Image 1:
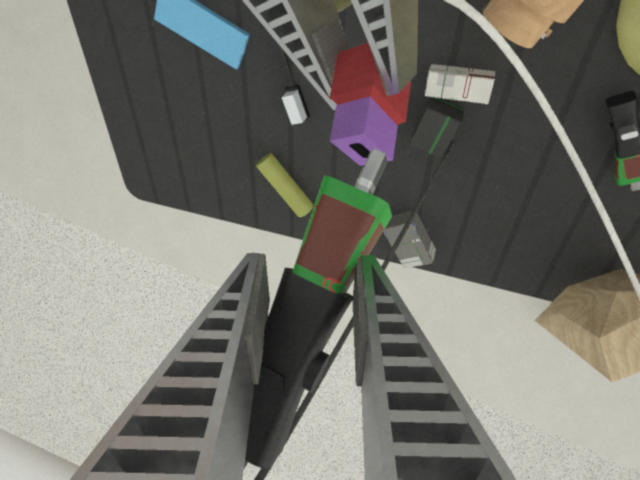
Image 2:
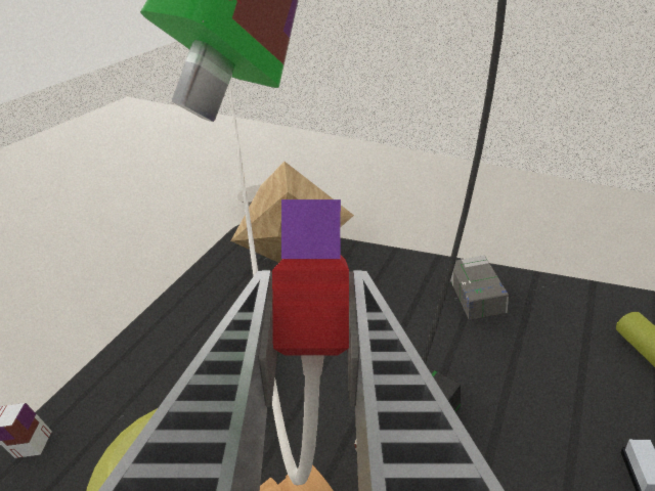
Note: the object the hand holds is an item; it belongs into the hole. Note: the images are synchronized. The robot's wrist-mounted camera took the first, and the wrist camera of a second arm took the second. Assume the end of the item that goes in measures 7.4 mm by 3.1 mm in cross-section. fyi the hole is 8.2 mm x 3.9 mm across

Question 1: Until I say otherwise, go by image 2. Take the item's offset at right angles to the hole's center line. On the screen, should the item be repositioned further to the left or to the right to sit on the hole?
It should be repositioned further to the right.
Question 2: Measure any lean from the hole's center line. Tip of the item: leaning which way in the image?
Left
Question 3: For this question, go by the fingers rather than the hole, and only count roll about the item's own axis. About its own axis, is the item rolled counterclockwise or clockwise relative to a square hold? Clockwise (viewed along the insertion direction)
Counterclockwise
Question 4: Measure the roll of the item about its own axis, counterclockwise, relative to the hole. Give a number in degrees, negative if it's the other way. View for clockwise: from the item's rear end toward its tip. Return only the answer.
-29
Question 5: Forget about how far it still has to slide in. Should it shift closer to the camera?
No
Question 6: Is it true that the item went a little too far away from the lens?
No
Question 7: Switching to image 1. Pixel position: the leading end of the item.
x=380, y=155
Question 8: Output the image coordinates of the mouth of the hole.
x=361, y=150
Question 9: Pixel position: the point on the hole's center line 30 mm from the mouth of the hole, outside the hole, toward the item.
x=344, y=260
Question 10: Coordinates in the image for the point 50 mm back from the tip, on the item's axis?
x=276, y=378
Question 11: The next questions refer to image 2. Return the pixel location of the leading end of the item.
x=193, y=112
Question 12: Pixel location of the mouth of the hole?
x=312, y=200
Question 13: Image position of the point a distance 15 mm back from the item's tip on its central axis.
x=228, y=18
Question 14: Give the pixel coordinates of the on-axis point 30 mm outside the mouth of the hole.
x=311, y=39
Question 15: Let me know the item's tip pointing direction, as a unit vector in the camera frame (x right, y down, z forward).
[-0.36, 0.93, 0.04]
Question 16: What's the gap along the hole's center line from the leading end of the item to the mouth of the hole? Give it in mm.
13.0 mm
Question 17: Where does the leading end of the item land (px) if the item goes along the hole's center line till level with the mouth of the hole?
x=195, y=198
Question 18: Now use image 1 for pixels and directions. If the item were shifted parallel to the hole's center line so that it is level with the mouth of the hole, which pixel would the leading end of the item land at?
x=388, y=99
